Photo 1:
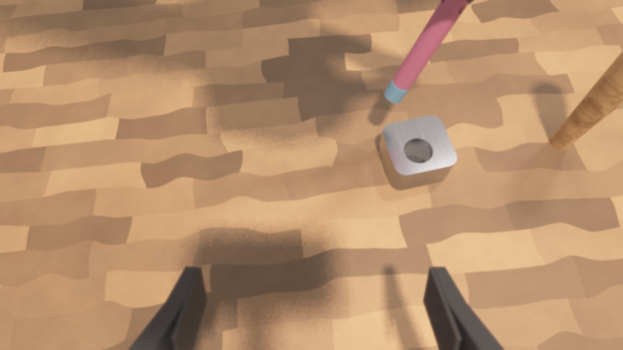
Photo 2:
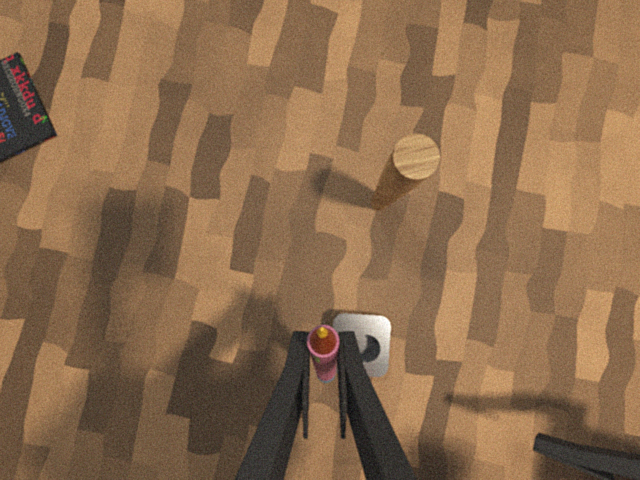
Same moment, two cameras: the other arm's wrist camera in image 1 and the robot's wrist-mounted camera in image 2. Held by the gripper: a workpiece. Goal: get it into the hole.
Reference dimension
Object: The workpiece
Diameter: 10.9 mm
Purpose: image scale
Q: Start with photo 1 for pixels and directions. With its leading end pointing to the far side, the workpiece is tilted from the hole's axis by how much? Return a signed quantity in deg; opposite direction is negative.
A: -13

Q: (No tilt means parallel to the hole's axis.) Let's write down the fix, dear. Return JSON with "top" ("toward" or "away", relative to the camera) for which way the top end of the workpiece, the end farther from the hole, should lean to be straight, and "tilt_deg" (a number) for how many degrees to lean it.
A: {"top": "toward", "tilt_deg": 13}

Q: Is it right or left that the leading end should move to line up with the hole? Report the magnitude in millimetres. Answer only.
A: right, 23 mm

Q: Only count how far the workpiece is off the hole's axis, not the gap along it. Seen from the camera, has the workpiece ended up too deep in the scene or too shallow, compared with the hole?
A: Too deep
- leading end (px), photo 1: (392, 97)
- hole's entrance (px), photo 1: (418, 150)
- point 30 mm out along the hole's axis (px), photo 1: (429, 122)
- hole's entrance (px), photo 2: (367, 348)
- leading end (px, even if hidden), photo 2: (325, 372)
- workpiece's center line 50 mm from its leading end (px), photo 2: (324, 360)
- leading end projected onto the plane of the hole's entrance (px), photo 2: (325, 363)
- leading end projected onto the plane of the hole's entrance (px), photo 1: (387, 119)

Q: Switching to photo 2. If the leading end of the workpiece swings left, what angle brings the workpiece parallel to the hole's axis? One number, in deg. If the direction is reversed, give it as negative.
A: 1

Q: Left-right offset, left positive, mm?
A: 26 mm

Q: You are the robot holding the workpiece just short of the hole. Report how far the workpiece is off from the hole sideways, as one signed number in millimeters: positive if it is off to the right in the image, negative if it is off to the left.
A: -26 mm
